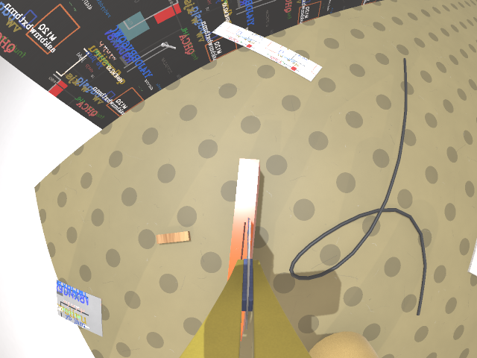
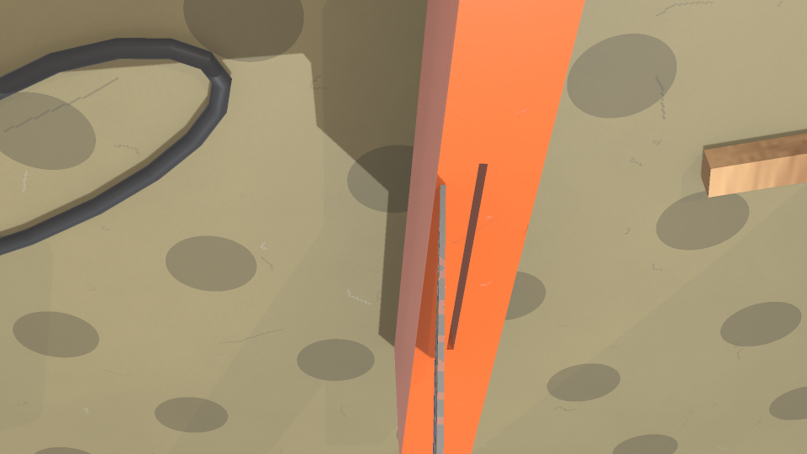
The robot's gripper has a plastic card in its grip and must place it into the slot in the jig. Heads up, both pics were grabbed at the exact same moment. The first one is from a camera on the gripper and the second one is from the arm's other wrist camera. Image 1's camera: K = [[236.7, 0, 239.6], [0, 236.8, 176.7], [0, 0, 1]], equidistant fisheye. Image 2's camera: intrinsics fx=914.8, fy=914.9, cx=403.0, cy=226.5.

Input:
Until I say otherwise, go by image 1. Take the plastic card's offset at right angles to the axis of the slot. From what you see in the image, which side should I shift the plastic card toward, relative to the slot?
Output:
The left
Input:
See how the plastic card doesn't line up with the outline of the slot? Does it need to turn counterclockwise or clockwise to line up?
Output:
clockwise
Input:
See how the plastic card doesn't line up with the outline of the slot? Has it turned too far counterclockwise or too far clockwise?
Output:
counterclockwise
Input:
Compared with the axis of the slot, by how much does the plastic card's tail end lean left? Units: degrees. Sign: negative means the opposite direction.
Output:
-4.6
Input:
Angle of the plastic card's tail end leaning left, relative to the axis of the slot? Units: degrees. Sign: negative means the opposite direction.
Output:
-4.6
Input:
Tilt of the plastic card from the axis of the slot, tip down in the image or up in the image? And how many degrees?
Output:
3.7° up
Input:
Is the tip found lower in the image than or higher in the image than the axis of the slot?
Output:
higher
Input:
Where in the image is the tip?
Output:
(247, 250)
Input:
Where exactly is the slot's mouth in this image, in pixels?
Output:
(241, 254)
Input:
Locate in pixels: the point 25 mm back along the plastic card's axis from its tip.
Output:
(247, 255)
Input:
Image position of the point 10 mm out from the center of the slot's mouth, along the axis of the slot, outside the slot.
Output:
(240, 256)
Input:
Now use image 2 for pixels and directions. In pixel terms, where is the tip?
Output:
(439, 290)
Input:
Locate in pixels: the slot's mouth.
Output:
(464, 268)
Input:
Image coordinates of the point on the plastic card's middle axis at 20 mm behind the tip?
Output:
(438, 380)
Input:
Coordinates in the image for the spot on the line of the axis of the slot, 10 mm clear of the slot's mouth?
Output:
(469, 312)
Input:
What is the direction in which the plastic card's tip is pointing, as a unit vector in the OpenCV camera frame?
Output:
[0.04, -0.72, 0.70]
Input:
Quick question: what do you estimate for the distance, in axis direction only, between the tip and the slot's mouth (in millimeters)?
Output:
1.9
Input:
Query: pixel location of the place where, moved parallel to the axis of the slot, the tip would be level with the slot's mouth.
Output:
(438, 282)
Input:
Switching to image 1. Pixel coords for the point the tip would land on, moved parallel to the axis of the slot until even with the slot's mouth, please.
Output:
(247, 250)
